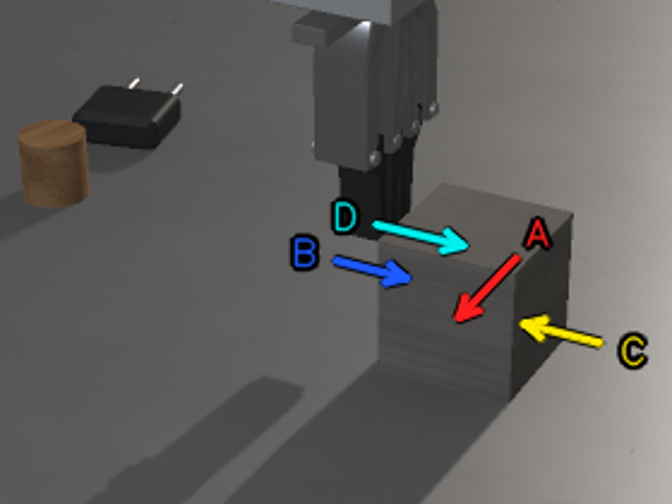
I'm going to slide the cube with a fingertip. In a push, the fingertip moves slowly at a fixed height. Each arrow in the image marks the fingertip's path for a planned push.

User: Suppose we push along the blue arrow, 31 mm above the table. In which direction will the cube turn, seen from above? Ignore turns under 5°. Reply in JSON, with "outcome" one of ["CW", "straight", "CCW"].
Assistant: {"outcome": "CCW"}
